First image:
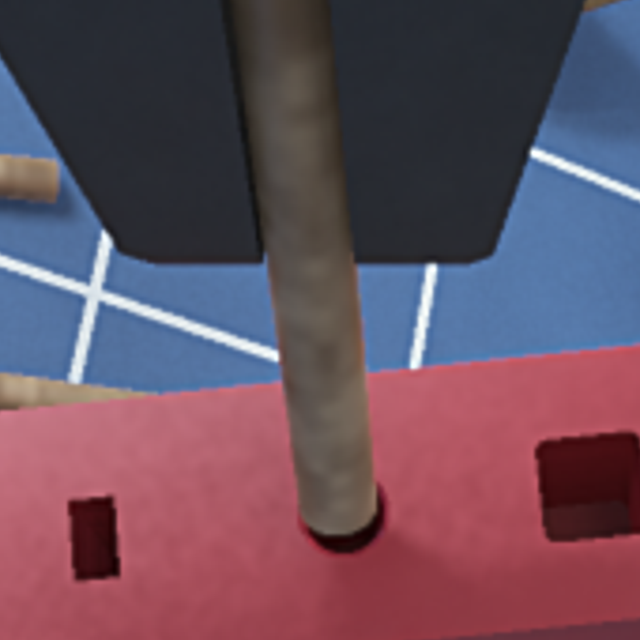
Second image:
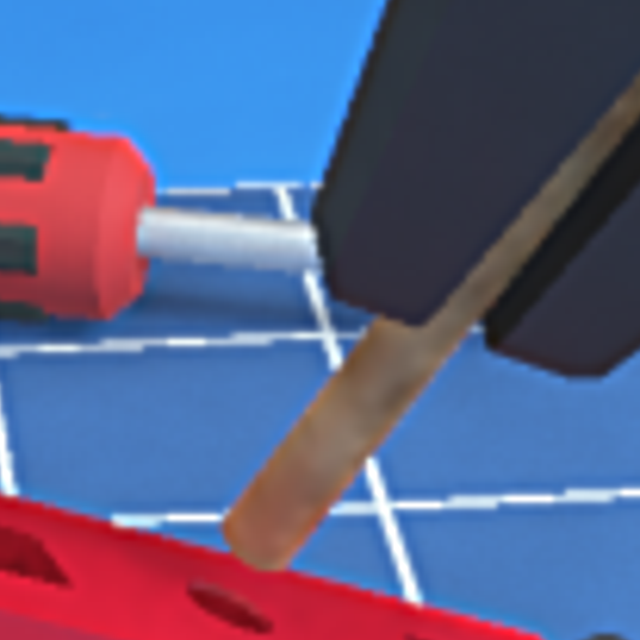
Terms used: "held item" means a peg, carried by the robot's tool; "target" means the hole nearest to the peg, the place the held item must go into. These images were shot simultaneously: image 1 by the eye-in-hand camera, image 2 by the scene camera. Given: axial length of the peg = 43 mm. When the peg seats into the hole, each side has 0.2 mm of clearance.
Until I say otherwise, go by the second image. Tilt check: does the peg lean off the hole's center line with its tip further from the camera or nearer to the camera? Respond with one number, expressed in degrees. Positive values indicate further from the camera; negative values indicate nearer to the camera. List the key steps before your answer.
If it were straight, the peg would be seen about 73° from end-on
It's seen about 54° from end-on
Its back end leans 73 - 54 = 19° nearer to the camera, so its tip points further from the camera
So: 19
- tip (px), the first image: (337, 503)
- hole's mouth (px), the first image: (343, 512)
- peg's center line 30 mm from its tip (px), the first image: (295, 110)
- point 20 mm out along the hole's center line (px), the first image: (309, 407)
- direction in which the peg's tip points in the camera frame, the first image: [0.00, 0.51, 0.86]
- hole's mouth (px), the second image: (229, 607)
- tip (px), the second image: (255, 541)
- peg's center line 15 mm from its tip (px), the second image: (385, 372)
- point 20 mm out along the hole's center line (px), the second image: (375, 310)
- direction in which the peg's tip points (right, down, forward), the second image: [-0.51, 0.67, 0.53]
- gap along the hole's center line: 4.2 mm
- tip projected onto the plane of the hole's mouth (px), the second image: (225, 601)
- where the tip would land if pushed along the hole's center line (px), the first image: (344, 522)
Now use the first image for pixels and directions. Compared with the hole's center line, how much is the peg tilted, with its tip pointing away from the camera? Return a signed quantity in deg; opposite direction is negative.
-20
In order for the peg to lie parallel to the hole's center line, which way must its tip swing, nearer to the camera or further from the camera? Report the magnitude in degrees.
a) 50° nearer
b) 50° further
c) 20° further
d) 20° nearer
c
